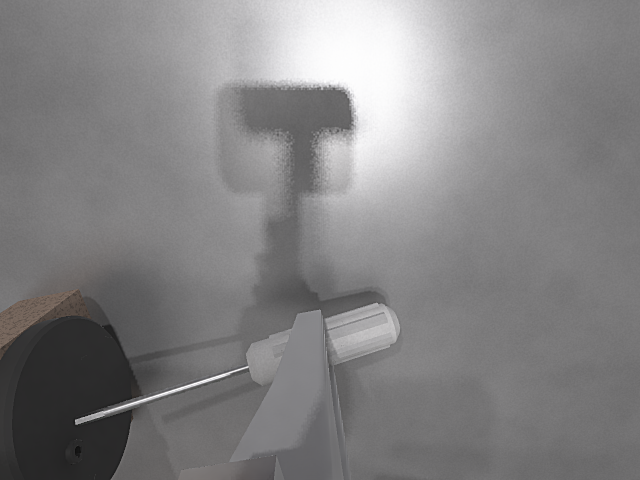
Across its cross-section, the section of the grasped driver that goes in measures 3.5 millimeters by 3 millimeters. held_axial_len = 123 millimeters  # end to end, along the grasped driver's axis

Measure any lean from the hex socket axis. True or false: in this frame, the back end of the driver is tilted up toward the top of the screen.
True

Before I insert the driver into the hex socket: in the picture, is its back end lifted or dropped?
Lifted

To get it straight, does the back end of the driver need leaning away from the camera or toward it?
Toward the camera

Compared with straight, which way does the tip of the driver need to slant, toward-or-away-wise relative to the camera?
Away from the camera

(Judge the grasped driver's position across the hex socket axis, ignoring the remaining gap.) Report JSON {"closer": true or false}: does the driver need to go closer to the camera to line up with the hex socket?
{"closer": false}

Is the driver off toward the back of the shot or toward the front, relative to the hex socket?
Toward the front

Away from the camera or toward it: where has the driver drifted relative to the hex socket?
Toward it

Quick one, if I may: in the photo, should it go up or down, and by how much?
Down, 10 mm

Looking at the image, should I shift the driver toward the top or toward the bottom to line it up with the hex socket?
Shift it toward the bottom of the image.
